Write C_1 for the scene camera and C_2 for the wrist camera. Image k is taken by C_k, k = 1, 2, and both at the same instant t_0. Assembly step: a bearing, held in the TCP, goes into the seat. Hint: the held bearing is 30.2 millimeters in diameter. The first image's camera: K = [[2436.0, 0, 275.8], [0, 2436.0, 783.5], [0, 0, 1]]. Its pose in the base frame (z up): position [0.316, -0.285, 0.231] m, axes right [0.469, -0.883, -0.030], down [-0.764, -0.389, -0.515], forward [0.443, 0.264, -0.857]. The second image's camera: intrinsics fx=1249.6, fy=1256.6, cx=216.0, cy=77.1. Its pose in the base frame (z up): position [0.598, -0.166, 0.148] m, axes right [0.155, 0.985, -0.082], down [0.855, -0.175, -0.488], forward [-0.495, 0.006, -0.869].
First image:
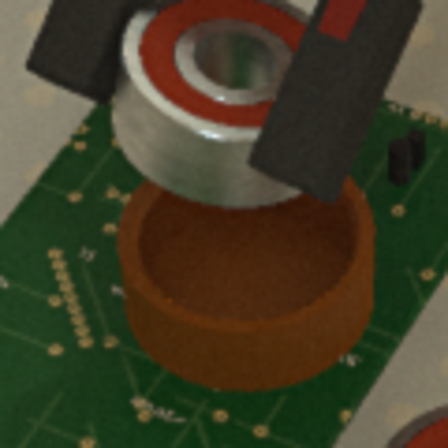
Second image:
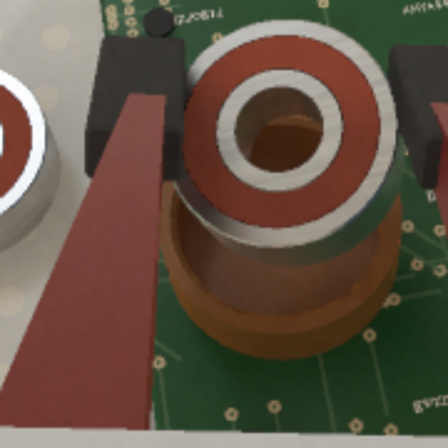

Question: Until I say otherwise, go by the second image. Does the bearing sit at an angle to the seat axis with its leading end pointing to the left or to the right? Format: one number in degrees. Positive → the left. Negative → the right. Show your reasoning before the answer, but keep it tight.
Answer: Leading end at (292, 155)
10 mm back along its center line: (280, 132)
If it were straight, that would be at (290, 121)
The difference has a component of 10.3 px to the left
At about 7.85 px/mm, that's 10.3 / 7.85 = 1.3 mm
Its top leans asin(1.3 / 10) = 7° that way, so its leading end points to the right
Answer: -7
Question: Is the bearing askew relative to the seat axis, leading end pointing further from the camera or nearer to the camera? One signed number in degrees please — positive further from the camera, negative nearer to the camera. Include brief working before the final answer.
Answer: Leading end at (292, 155)
10 mm back along its center line: (280, 132)
If it were straight, that would be at (290, 121)
The difference has a component of 9.6 px nearer to the camera
At about 7.03 px/mm, that's 9.6 / 7.03 = 1.4 mm
Its top leans asin(1.4 / 10) = 8° that way, so its leading end points further from the camera
Answer: 8
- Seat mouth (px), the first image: (245, 233)
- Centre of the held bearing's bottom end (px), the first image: (223, 127)
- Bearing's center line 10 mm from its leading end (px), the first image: (234, 69)
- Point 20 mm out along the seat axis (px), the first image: (239, 128)
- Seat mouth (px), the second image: (278, 213)
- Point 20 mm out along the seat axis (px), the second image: (272, 154)
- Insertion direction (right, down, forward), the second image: [0.08, 0.49, 0.87]
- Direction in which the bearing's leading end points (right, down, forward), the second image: [0.20, 0.35, 0.91]
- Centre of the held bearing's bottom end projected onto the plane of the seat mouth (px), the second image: (296, 211)
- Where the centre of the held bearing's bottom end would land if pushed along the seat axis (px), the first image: (230, 227)
